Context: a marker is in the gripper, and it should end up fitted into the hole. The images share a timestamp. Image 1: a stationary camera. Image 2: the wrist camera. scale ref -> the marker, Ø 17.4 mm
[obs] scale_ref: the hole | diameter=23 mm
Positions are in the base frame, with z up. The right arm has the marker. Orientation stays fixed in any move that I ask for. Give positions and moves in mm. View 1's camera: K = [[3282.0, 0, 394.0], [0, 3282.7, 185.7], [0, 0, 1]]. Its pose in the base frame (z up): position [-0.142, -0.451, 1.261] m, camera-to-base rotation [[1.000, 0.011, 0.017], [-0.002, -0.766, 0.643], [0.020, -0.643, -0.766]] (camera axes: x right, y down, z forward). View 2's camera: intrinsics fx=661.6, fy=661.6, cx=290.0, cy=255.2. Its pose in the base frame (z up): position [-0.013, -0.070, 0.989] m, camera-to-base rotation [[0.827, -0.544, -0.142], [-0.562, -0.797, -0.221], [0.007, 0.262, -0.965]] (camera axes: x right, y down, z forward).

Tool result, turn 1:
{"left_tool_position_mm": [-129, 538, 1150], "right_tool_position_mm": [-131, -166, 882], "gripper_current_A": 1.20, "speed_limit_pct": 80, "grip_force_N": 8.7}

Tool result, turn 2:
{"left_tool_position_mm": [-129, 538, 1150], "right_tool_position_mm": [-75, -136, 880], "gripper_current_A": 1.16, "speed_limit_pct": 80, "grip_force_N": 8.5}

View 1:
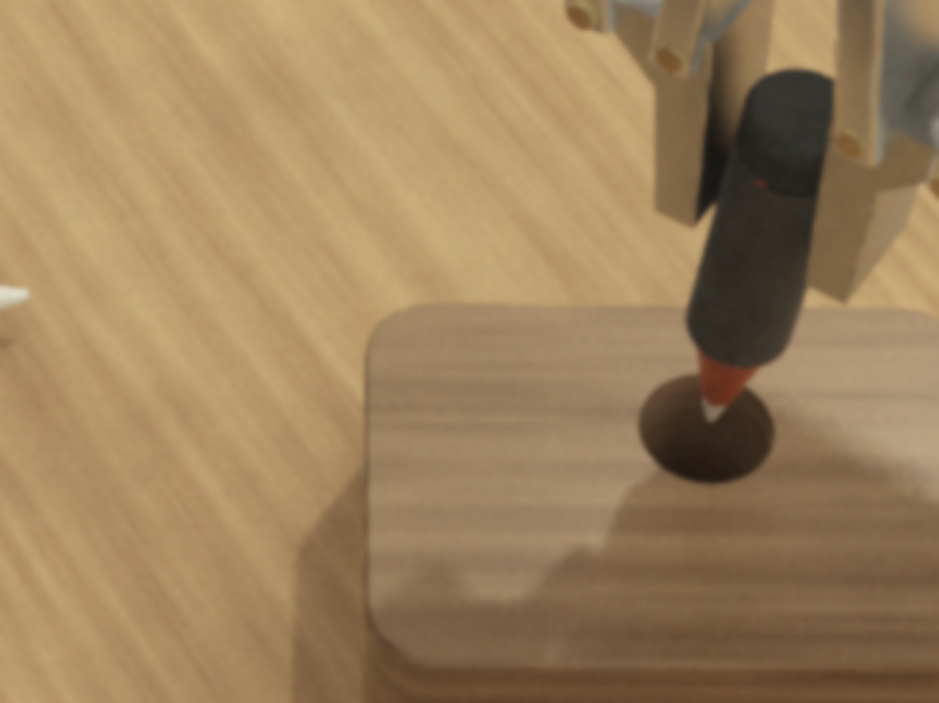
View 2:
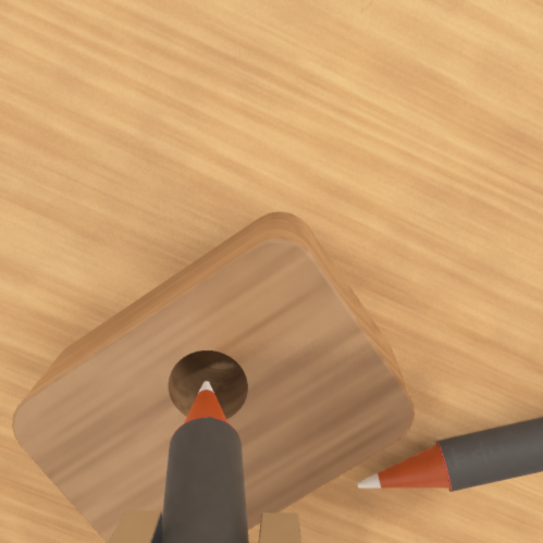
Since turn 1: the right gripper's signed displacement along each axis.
[56, 30, -2]
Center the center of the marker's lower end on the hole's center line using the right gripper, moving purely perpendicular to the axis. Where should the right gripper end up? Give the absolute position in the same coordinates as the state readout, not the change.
[-76, -138, 880]
